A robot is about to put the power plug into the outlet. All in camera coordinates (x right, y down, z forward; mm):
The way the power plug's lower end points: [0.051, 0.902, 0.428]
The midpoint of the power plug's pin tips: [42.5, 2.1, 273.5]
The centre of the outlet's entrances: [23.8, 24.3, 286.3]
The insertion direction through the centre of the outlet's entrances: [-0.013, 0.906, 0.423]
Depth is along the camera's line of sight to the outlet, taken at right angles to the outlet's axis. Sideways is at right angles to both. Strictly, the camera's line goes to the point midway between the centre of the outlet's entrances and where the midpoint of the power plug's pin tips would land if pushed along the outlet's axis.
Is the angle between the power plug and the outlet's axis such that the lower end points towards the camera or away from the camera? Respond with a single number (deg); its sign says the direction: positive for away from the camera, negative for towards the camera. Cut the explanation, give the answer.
+1
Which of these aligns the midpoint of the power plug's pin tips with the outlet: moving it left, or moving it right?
Left
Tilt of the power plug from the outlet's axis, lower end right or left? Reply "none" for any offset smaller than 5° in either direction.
none
